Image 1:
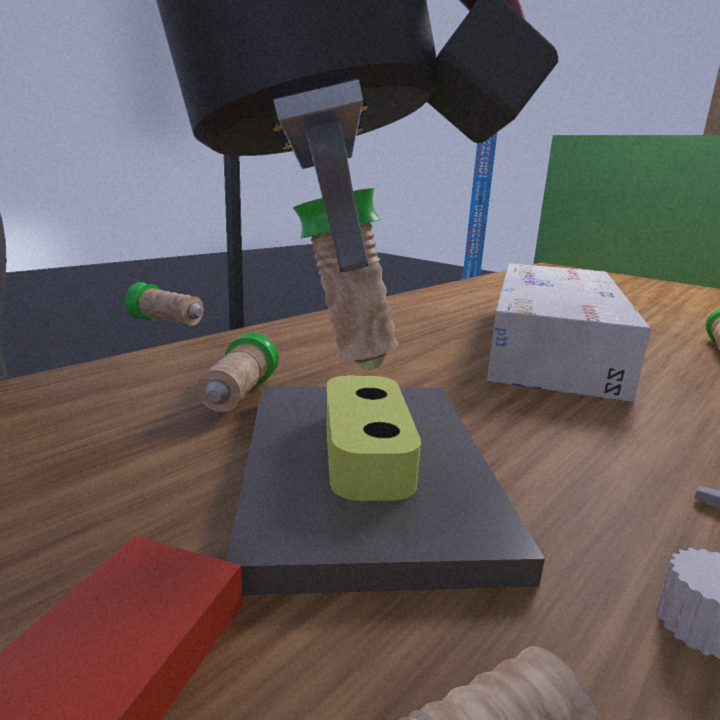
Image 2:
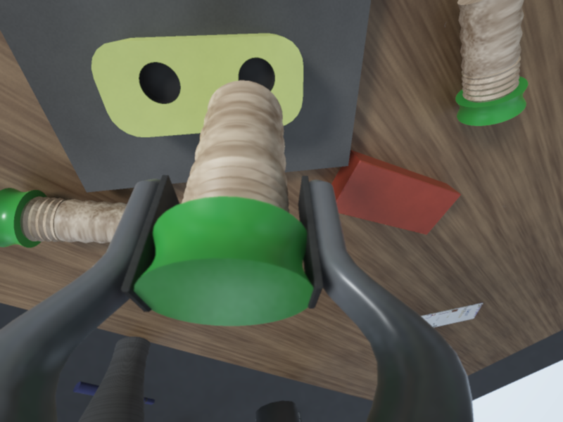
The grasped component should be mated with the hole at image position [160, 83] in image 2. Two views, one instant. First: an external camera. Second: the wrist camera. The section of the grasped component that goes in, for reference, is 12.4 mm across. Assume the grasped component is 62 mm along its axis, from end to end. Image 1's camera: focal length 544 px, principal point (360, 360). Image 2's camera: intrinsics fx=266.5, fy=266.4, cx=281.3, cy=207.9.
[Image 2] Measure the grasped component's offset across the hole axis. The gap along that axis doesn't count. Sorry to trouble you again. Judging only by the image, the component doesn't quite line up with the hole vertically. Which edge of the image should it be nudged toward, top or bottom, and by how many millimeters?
Top, 3 mm
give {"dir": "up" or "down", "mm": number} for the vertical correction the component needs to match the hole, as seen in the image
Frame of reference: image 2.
{"dir": "up", "mm": 3}
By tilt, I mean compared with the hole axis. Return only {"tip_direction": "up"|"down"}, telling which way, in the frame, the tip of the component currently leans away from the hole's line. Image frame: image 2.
{"tip_direction": "up"}
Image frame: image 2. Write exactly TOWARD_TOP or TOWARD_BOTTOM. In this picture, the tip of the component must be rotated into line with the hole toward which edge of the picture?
TOWARD_BOTTOM
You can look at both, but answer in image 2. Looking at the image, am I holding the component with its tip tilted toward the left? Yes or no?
No
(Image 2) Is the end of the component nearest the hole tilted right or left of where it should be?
right
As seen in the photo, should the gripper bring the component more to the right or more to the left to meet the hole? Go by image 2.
It should bring it more to the left.
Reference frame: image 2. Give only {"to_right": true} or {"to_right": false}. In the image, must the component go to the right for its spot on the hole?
{"to_right": false}
